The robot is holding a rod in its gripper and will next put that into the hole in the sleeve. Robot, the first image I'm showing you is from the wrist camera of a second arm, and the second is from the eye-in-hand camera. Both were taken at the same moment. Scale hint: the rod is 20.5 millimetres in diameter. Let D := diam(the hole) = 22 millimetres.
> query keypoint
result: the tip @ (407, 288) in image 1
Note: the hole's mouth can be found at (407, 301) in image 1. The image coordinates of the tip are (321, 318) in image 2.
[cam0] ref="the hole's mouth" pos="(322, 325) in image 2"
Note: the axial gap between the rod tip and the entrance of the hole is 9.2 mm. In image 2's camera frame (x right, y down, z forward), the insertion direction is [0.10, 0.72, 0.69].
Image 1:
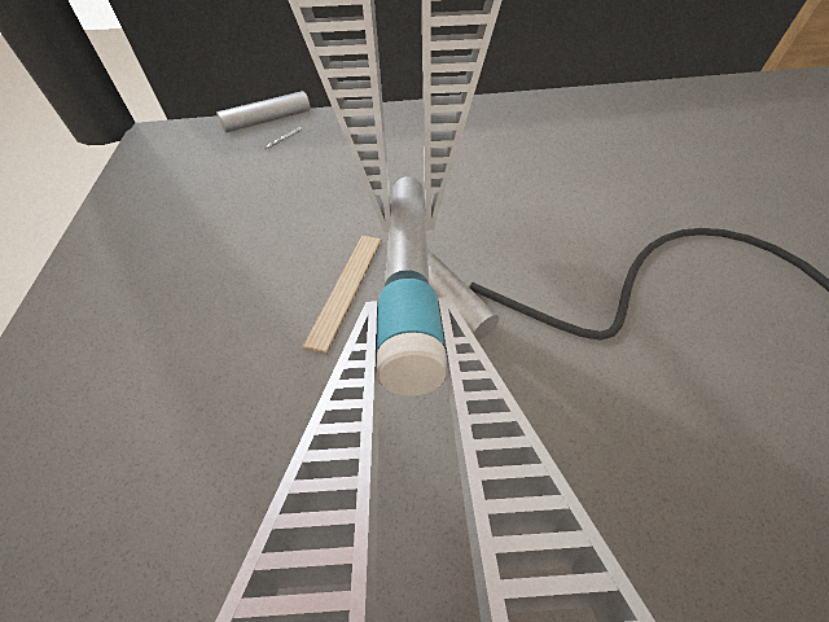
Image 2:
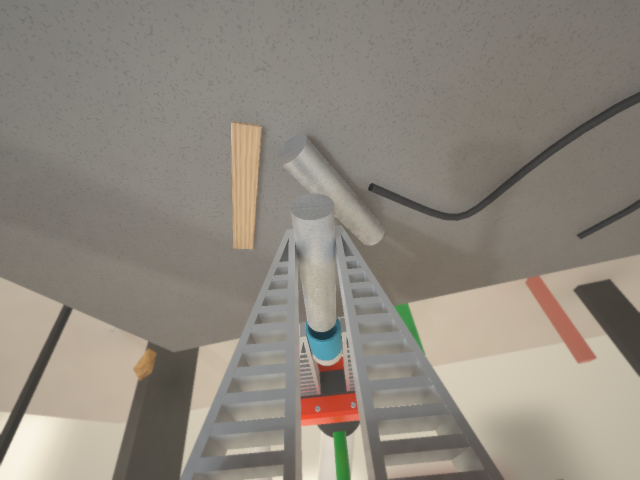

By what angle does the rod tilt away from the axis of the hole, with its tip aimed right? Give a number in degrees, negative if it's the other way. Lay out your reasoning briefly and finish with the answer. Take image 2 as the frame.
Tip at (321, 318)
50 mm back along its center line: (317, 272)
If it were straight, that would be at (313, 272)
The difference has a component of 4.1 px right
At about 1.73 px/mm, that's 4.1 / 1.73 = 2.4 mm
Its rear end leans asin(2.4 / 50) = 3° that way, so its tip points left
=> -3
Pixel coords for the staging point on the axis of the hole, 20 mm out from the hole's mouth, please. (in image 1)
(406, 273)
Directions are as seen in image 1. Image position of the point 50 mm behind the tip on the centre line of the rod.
(407, 230)
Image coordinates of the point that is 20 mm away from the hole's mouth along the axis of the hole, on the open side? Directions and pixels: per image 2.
(320, 310)
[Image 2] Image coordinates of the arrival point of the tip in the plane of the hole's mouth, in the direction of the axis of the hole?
(322, 325)
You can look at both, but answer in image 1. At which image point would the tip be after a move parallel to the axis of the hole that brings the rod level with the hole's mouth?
(407, 301)
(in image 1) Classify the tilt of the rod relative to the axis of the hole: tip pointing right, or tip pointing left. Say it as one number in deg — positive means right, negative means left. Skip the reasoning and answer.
-3
